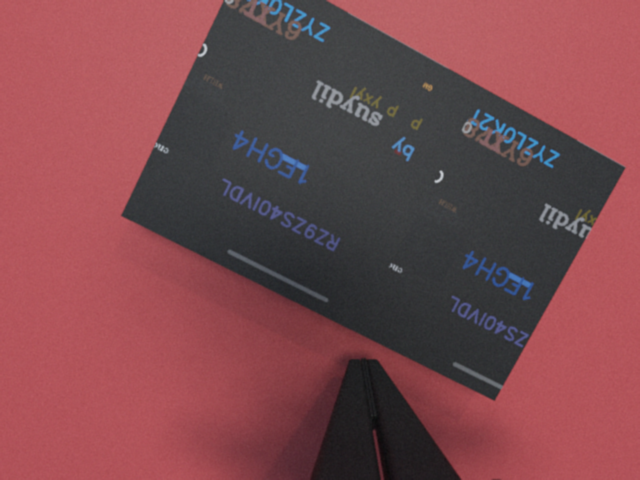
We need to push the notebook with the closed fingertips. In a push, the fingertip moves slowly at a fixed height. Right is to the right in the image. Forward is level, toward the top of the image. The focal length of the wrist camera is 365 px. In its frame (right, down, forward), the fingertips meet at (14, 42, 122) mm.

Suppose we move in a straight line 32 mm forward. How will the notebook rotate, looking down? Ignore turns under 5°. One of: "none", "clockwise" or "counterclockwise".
none
